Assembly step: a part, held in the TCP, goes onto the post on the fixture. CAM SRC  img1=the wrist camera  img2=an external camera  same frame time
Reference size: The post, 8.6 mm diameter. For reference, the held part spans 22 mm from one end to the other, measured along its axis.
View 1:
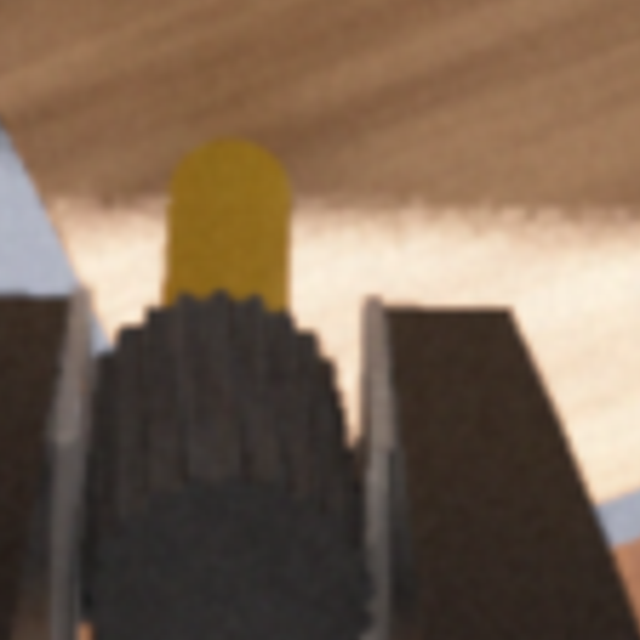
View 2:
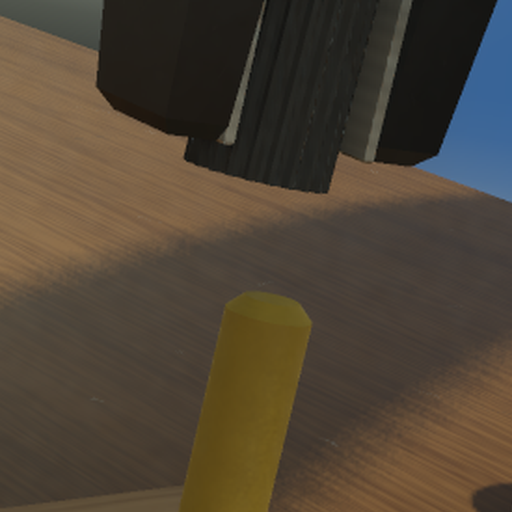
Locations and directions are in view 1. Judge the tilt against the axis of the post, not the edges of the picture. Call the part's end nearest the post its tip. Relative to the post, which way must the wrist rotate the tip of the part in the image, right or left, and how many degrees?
Right, 3 degrees

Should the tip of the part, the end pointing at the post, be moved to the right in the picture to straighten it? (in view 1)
Yes

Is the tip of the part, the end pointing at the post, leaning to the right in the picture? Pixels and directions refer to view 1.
No

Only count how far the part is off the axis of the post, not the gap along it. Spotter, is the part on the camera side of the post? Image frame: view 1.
Yes

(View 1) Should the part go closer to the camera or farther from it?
Farther

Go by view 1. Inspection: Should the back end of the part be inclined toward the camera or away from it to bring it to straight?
The back end should be inclined 2° away from the camera.

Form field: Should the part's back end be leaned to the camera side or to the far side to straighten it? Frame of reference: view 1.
The back end should be leaned 2° to the far side.
